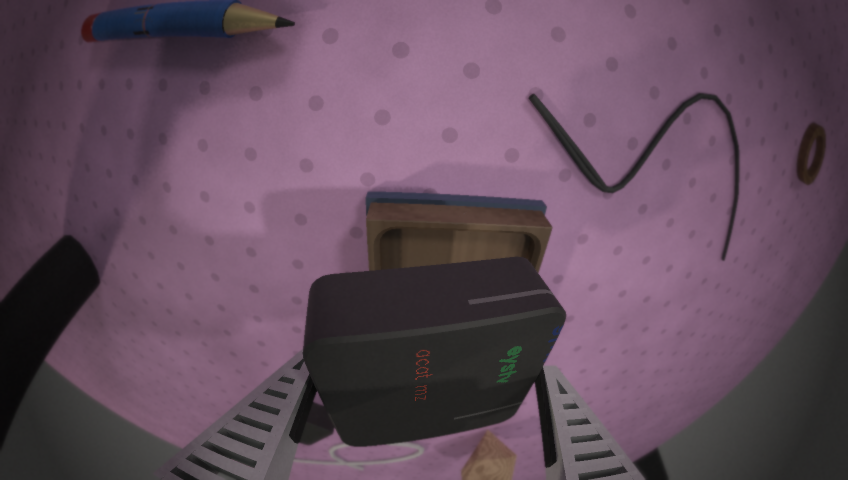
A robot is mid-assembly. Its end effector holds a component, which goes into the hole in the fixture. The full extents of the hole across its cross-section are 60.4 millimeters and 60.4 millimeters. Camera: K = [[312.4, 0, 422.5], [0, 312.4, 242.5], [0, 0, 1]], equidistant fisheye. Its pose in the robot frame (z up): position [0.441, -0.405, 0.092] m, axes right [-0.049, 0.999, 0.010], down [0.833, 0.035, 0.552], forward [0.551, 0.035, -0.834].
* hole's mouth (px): x=453, y=295
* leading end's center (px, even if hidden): x=423, y=340
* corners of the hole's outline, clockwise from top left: x=378, y=230, x=540, y=237, x=506, y=340, x=383, y=339
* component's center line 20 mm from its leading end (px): x=438, y=396
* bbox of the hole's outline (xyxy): [378, 230, 540, 340]
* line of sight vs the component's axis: 53 degrees
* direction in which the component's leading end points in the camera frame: [-0.19, -0.54, 0.82]
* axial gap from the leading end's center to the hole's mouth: 34.4 mm
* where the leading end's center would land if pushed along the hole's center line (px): x=422, y=270
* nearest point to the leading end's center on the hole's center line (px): x=461, y=364
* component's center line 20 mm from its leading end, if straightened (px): x=424, y=398
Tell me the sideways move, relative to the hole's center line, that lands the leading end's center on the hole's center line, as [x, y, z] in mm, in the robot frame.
[12.7, 13.5, 0.0]
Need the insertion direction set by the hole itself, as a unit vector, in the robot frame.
[0.00, 0.00, -1.00]
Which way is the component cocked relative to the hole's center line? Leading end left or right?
left
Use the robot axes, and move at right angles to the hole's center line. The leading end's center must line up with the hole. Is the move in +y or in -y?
+y
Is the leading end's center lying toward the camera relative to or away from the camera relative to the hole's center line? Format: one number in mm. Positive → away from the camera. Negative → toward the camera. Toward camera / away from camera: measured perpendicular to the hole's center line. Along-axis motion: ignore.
-14.4
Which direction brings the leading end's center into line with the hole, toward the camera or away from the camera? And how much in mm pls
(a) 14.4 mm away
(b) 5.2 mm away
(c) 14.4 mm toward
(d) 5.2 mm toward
a
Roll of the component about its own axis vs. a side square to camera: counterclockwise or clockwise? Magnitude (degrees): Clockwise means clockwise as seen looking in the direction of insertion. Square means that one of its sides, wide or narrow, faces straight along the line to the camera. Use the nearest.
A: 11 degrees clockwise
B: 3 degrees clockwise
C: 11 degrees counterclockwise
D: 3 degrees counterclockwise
A
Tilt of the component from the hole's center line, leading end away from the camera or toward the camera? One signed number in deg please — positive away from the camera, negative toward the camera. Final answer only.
-1
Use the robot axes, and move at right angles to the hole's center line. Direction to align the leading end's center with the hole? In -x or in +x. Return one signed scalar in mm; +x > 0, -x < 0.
12.7
